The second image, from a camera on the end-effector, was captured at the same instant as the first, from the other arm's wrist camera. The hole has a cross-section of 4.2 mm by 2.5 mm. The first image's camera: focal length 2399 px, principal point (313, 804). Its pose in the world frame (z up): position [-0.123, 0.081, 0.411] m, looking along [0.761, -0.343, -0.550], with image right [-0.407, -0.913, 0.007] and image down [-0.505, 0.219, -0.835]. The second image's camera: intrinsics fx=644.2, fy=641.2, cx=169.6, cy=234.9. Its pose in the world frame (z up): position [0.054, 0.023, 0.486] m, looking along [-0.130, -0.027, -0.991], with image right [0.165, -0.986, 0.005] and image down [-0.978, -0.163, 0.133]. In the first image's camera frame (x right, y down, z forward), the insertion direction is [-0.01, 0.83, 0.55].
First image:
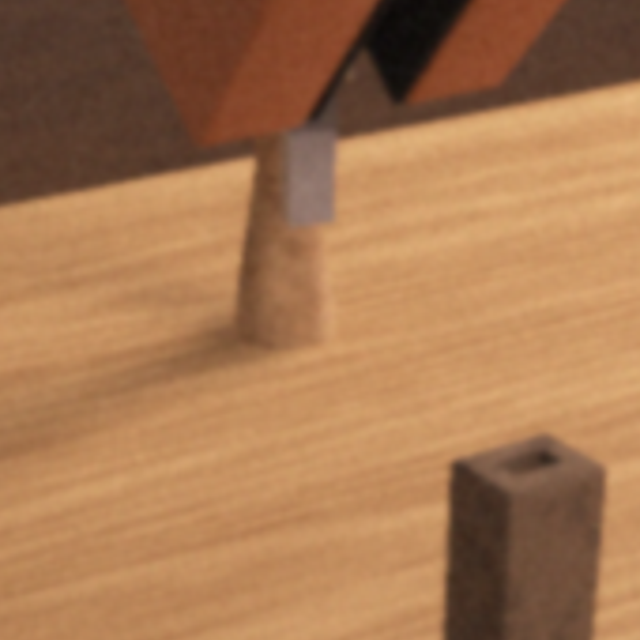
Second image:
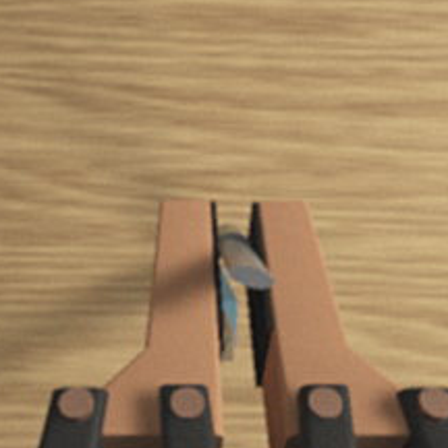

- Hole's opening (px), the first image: (528, 461)
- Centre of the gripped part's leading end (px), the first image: (308, 220)
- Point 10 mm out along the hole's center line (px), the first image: (537, 326)
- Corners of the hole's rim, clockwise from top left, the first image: (493, 462), (541, 448), (563, 461), (515, 475)
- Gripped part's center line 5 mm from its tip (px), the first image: (308, 156)
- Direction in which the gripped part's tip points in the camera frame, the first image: [-0.01, 0.83, 0.56]
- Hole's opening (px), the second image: (215, 347)
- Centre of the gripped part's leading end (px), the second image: (223, 230)
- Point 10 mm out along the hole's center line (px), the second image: (219, 361)
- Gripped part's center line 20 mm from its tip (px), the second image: (231, 245)
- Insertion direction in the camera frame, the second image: [-0.01, -0.13, 0.99]
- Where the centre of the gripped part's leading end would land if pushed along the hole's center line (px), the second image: (220, 225)
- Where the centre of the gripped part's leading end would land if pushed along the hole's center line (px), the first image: (307, 324)
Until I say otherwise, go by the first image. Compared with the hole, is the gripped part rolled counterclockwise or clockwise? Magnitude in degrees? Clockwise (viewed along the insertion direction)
Hard to tell from this view: probably between 36 degrees clockwise and 4 degrees clockwise. I'd look again from closer, or from another side.
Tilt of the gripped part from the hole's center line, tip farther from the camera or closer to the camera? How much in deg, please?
1 degree farther
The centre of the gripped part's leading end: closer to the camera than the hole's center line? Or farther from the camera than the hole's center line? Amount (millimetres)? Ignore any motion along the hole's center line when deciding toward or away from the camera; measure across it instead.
23.9 mm farther
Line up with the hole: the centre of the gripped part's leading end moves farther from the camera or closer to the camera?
Closer
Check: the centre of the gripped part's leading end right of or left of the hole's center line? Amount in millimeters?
16.6 mm left
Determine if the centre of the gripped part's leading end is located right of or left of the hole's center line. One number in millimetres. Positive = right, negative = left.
-16.6
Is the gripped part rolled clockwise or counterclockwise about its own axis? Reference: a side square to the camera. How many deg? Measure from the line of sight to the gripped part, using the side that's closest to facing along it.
Unclear from this view: somewhere between 12 degrees clockwise and 25 degrees counterclockwise. A closer look or another angle would help.
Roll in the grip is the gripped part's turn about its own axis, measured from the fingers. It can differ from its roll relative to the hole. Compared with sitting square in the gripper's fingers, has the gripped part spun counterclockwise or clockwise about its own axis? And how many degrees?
Hard to tell from this view: probably between 23 degrees clockwise and 9 degrees counterclockwise. I'd look again from closer, or from another side.
